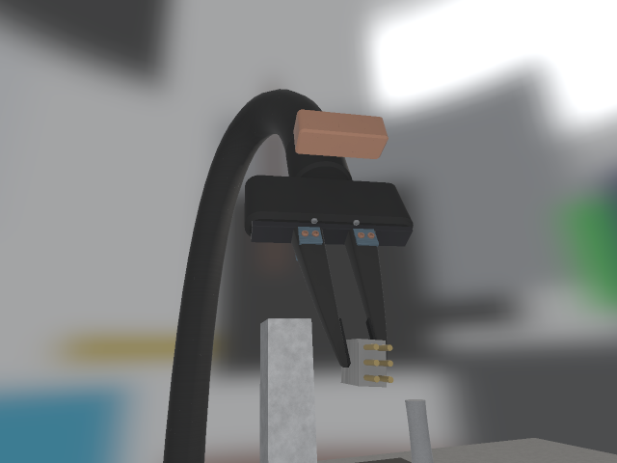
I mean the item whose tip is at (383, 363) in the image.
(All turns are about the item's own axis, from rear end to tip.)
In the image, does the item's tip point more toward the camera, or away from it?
Toward
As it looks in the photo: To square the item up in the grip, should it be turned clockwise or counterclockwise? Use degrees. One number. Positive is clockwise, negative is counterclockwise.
-4.4
